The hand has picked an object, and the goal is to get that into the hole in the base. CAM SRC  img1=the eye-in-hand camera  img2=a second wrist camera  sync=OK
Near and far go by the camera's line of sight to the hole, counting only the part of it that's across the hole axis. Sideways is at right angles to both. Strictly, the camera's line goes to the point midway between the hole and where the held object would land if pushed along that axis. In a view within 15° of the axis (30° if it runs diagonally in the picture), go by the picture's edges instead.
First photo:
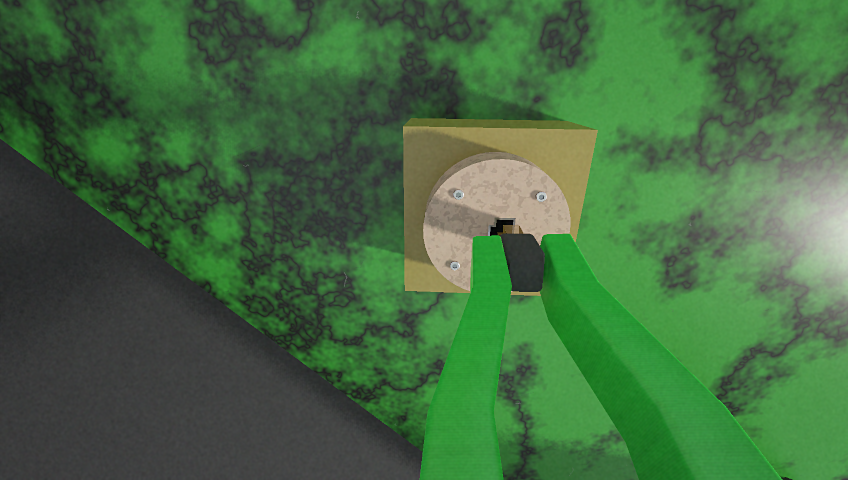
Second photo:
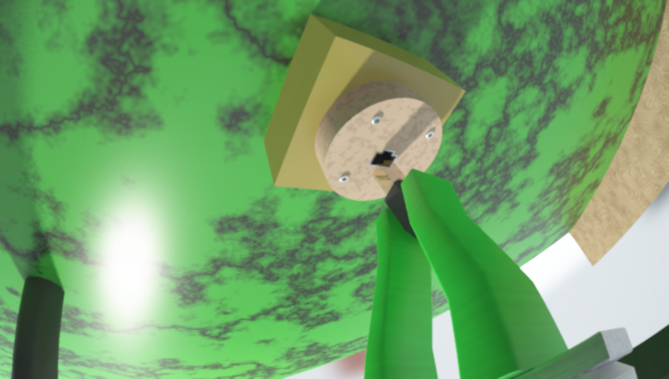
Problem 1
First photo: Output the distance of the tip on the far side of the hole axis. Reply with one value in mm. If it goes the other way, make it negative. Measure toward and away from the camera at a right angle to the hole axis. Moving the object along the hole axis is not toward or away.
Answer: 1.5
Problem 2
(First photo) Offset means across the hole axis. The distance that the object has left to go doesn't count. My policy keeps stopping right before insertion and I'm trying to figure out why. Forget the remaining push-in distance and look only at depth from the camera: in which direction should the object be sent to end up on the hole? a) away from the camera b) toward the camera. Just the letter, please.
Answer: b
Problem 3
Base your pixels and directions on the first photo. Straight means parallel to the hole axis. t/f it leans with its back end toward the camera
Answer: true
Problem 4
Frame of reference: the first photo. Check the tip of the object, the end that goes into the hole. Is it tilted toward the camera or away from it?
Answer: Away from it
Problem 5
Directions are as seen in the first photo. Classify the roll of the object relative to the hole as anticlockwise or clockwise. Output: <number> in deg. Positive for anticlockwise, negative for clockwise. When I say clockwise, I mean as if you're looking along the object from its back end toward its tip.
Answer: 3
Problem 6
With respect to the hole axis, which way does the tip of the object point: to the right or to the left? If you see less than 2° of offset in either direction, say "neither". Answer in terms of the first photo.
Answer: neither
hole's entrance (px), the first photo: (503, 233)
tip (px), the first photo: (510, 238)
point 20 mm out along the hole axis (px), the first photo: (511, 252)
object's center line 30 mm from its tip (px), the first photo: (521, 265)
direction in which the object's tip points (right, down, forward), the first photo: [0.10, -0.32, 0.94]
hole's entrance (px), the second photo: (383, 160)
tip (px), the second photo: (383, 169)
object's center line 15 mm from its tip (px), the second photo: (400, 190)
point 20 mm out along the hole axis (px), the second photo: (401, 189)
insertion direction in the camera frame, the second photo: [-0.31, -0.70, 0.65]
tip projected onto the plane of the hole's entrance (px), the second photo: (380, 163)
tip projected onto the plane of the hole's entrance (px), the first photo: (508, 234)
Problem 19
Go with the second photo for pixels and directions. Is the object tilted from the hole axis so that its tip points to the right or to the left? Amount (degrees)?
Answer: left, 5°
